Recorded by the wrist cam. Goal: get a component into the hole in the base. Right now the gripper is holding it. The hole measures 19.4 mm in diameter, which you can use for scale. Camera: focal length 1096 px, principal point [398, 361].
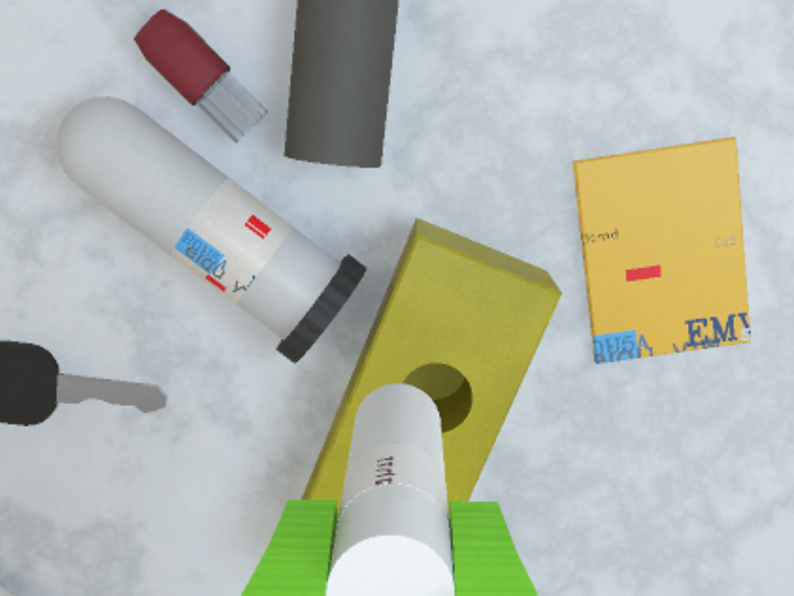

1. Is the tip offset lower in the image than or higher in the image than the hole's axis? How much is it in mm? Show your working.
Tip at [397, 423], hole at [435, 398]
Gap along the axis ≈ 82.7 mm
Pushed straight in, it lands at [401, 325]
Its miss has a component of 72.9 px toward the top of the picture
Scale that way ≈ 3.72 px/mm
Offset = 72.9 / 3.72 = 19.6 mm
Answer: 19.6 mm higher
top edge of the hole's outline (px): [436, 362]
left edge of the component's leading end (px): [359, 422]
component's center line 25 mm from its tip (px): [395, 469]
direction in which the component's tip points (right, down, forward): [0.01, -0.25, 0.97]
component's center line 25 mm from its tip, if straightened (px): [395, 469]
